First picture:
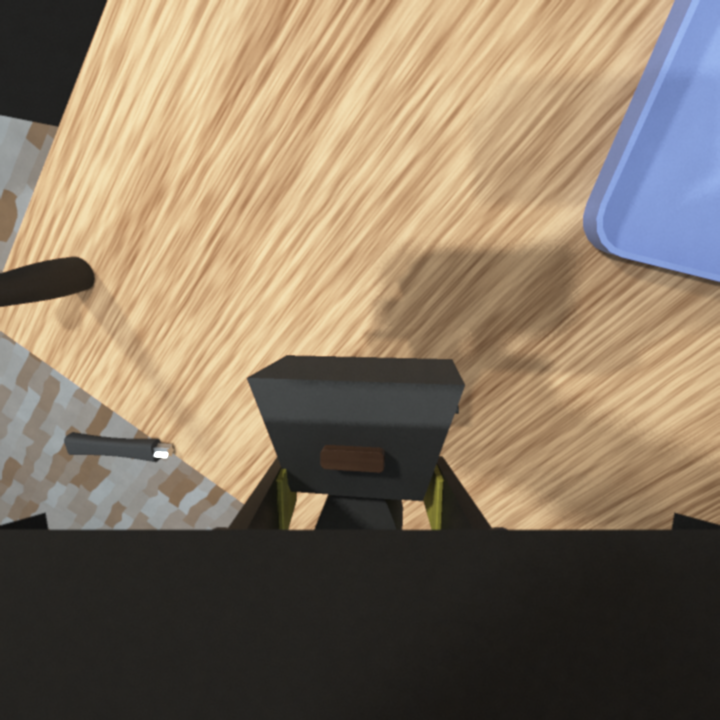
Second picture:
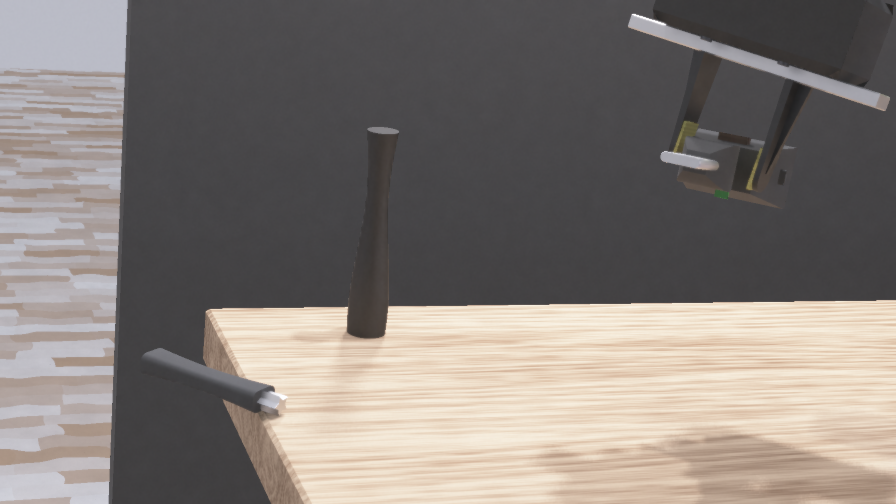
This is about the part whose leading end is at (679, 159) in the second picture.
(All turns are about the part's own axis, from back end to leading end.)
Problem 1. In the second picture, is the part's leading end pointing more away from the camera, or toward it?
Toward
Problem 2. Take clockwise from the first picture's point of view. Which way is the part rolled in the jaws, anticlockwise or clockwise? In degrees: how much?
8 degrees clockwise
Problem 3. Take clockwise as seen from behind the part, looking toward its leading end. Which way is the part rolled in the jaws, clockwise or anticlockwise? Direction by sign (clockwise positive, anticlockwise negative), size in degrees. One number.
+8
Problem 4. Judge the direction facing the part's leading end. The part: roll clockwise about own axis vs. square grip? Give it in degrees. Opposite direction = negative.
-8
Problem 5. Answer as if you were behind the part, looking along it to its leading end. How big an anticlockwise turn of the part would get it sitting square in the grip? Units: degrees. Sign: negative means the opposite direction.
+8
